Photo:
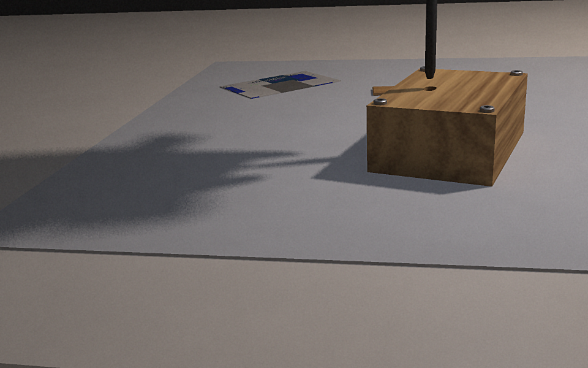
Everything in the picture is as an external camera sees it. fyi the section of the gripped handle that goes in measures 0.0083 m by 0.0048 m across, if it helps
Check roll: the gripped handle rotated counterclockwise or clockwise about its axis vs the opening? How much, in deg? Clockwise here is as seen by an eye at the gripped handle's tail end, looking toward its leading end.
Can't tell exactly from this view: somewhere between 20° clockwise and 11° counterclockwise. A closer look or another angle would help.
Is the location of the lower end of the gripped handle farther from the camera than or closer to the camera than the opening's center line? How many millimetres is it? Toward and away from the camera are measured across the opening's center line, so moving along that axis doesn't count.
Hard to tell from this view: probably between 5.0 mm closer and 6.0 mm farther. I'd look again from closer, or from another side.
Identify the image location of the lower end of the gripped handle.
(430, 78)
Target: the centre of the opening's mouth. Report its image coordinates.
(429, 88)
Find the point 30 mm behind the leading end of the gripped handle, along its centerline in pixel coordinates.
(431, 22)
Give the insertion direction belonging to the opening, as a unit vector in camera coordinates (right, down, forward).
[0.05, 0.93, 0.36]
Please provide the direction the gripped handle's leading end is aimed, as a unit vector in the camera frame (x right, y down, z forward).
[0.05, 0.93, 0.36]
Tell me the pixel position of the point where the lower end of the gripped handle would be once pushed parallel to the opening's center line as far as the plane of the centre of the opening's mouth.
(429, 88)
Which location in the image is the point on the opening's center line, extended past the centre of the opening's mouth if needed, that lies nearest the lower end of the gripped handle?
(430, 78)
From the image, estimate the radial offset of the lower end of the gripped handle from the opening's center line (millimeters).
0.0 mm
